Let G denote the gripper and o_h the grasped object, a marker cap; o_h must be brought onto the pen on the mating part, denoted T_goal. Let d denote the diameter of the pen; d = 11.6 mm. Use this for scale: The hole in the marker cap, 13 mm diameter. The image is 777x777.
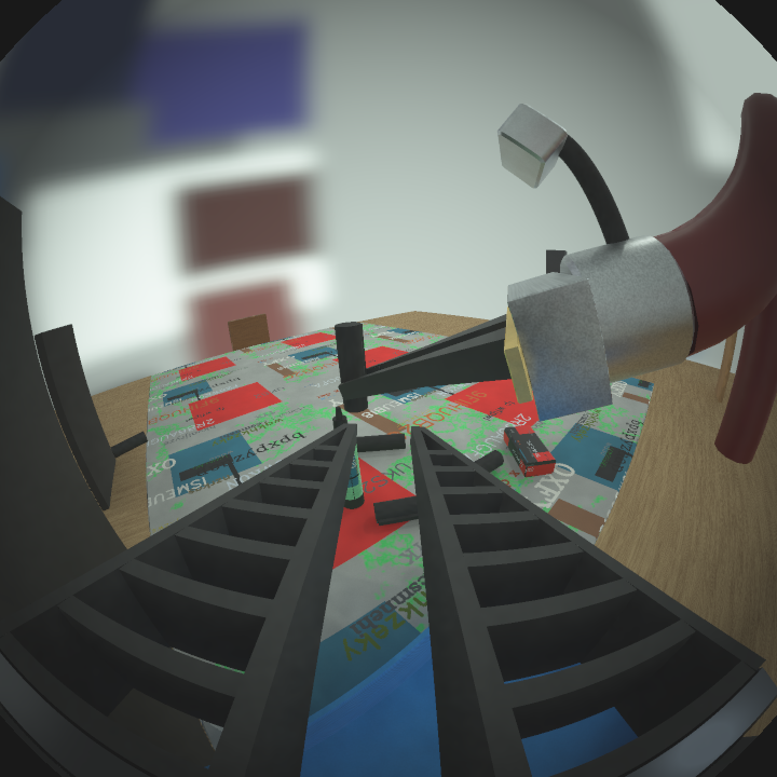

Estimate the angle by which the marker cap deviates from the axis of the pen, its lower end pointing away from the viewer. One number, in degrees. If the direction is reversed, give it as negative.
+0.5

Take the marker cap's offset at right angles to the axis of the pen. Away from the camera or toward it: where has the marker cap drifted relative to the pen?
Toward it

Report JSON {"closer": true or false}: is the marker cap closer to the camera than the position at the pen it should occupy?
{"closer": true}
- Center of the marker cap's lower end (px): (356, 407)
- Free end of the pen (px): (338, 407)
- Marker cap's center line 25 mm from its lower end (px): (352, 373)
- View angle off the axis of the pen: 65.7°
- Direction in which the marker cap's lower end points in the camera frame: [0.06, 0.92, 0.38]
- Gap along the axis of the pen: 2.2 mm
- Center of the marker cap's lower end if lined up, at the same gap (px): (337, 404)
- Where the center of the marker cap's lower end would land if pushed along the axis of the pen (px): (356, 410)
